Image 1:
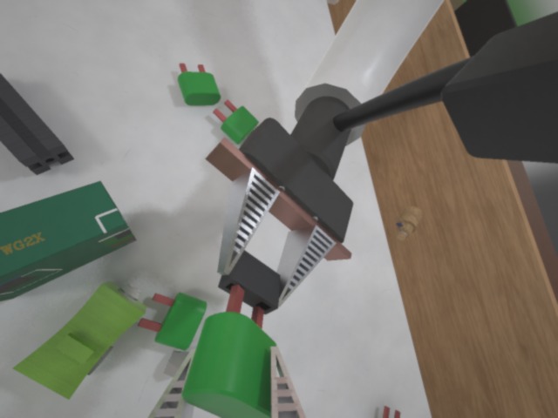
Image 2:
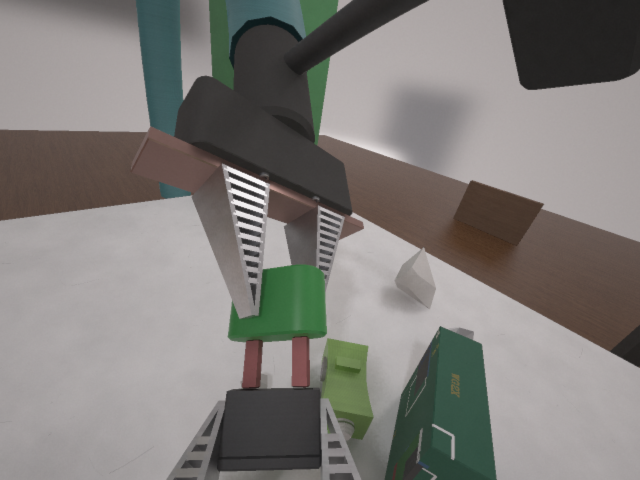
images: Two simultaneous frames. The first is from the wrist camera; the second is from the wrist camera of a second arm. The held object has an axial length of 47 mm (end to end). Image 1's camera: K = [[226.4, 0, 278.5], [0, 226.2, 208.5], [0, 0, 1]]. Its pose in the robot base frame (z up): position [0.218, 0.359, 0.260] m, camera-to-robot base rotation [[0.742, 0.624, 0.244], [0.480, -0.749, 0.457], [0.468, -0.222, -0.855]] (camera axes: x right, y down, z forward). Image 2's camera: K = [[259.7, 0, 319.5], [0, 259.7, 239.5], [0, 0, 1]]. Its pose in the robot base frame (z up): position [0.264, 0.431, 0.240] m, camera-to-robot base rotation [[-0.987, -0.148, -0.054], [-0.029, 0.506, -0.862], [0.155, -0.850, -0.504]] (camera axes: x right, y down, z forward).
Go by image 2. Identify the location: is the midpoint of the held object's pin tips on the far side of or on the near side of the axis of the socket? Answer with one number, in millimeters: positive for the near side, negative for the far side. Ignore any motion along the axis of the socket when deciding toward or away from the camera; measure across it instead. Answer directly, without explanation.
0.0
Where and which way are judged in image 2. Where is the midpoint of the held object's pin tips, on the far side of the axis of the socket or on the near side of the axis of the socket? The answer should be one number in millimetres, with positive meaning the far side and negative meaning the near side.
0.0
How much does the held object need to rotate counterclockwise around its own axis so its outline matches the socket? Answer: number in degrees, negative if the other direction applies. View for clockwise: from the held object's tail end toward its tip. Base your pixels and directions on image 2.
+19
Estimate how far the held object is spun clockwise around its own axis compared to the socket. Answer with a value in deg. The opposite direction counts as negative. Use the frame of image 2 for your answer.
+19
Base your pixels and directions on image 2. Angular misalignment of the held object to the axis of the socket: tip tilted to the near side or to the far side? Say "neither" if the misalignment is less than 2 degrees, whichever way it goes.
neither
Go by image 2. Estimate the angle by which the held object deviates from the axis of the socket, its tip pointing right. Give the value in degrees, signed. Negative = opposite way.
+1
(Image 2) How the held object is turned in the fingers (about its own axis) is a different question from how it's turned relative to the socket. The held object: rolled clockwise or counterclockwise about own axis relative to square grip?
counterclockwise
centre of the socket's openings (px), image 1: [249, 297]
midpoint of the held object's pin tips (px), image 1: [248, 298]
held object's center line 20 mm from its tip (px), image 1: [242, 336]
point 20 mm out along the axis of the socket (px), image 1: [242, 334]
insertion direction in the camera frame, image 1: [0.05, -0.58, 0.82]
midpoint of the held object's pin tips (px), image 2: [275, 387]
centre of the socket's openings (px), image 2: [275, 389]
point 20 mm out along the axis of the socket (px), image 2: [278, 336]
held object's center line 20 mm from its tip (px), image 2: [277, 335]
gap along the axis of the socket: 0.5 mm
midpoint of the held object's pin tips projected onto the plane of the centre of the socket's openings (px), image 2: [275, 389]
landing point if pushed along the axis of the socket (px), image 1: [249, 297]
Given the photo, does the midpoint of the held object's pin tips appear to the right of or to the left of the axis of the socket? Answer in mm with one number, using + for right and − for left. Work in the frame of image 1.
0.0
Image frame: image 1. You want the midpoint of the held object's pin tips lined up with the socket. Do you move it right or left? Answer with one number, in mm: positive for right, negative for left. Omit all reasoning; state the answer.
0.0
